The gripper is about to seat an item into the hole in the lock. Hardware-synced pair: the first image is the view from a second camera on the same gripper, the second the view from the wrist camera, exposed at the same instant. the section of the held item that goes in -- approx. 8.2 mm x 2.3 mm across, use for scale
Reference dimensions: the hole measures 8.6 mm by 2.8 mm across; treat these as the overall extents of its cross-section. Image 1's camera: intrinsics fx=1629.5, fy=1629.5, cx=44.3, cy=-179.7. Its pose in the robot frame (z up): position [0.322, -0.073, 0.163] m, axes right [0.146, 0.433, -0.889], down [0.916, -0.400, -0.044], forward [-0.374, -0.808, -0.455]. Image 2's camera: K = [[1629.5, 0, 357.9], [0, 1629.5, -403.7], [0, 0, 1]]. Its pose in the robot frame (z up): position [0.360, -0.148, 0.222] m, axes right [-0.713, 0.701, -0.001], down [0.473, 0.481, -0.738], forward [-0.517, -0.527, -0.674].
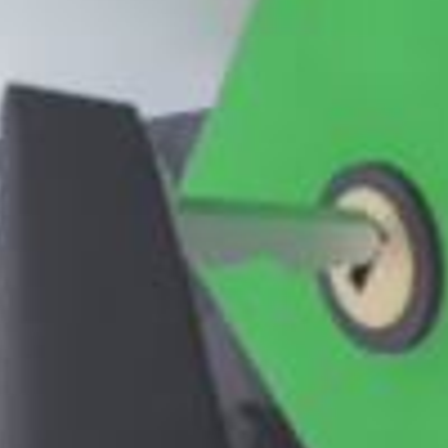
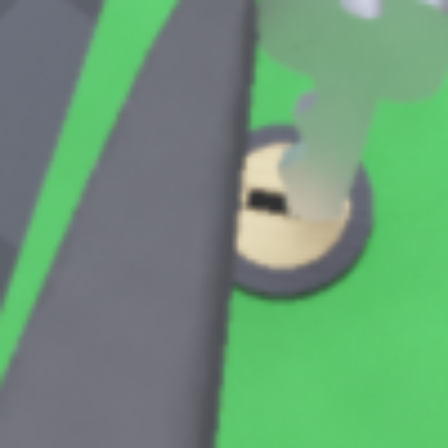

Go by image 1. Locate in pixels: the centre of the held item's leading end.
(371,245)
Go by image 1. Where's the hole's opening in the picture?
(367,257)
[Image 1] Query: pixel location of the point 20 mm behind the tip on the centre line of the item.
(223,237)
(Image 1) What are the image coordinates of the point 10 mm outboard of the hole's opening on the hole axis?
(290,264)
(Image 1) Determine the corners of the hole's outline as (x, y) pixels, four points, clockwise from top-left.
(375,217), (389,236), (360,296), (347,277)
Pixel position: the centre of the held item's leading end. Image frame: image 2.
(303,209)
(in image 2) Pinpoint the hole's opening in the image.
(284,204)
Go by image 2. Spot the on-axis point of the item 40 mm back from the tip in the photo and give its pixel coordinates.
(359,14)
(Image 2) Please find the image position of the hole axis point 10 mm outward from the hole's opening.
(281,158)
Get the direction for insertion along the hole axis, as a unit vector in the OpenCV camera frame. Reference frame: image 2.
[0.00, 0.74, 0.67]
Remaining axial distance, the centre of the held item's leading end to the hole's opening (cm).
0.1 cm
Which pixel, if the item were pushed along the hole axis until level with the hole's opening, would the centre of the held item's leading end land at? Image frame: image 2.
(304,213)
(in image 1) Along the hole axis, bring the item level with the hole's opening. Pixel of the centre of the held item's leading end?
(378,244)
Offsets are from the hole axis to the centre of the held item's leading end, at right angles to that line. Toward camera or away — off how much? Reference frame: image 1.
2 mm toward the camera.
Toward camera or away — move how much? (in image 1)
2 mm away from the camera.
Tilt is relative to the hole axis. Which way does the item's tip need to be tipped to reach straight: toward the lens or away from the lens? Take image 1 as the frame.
Toward the lens, by 7°.
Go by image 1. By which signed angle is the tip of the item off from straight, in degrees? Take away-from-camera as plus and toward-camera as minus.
+7°
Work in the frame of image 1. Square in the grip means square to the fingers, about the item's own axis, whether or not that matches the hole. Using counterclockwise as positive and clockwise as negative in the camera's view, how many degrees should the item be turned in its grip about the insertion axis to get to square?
+14°
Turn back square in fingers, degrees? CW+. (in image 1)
-14°
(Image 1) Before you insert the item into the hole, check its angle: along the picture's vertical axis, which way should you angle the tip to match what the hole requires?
Up
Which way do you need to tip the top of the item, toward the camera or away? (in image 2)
away
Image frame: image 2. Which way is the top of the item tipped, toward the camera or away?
toward
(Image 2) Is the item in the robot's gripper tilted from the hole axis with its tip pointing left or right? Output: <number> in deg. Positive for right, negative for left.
-9
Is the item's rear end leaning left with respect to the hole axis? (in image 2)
no
